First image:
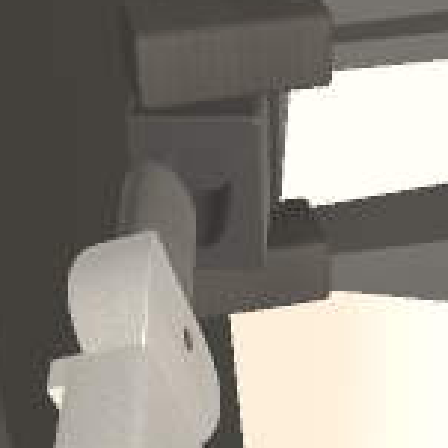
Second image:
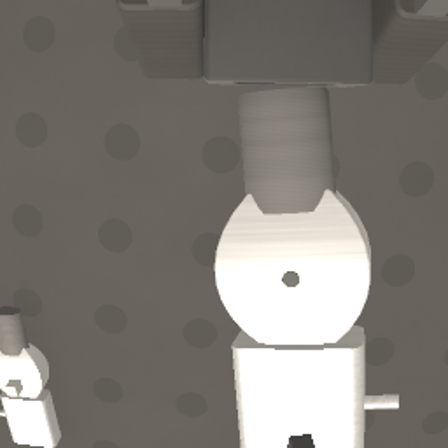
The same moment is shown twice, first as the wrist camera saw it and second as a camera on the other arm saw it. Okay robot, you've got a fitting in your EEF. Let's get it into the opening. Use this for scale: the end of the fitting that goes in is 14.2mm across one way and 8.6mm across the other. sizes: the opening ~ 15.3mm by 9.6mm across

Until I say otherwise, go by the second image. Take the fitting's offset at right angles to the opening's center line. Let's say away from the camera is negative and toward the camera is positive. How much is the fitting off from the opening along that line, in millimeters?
-4.7 mm

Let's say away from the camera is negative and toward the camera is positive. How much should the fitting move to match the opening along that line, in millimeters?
+4.7 mm

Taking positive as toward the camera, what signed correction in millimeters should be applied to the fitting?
+4.7 mm

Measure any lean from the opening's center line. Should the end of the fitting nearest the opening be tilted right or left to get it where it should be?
right

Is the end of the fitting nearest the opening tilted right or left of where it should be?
left

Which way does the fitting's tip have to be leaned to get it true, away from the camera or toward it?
Toward
